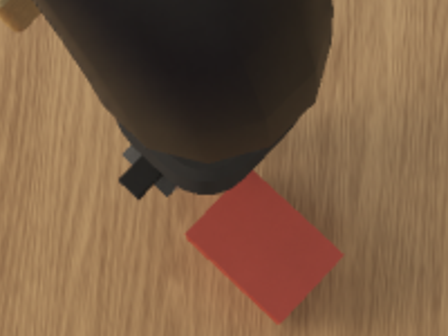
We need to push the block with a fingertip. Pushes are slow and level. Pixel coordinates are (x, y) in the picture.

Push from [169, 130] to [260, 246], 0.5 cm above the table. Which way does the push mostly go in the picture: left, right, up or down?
down

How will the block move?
It slides along with almost no turn.
